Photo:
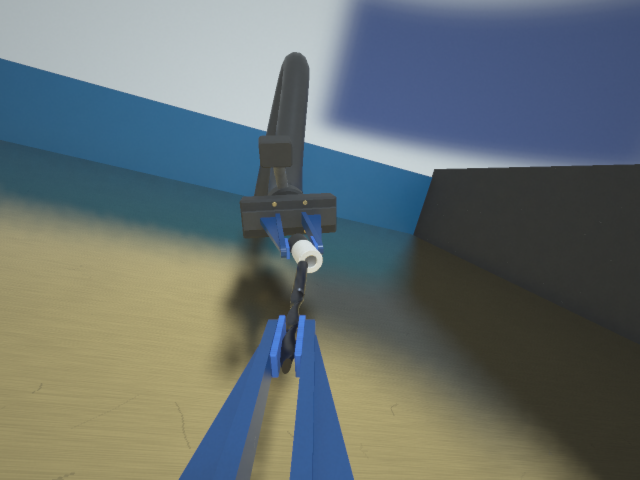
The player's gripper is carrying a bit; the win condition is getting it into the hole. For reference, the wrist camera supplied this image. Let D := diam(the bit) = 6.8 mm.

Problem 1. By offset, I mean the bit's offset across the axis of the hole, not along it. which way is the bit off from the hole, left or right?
left

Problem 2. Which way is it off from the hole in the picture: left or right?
Left

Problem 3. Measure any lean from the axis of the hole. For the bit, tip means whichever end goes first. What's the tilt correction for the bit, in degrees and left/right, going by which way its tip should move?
18° left
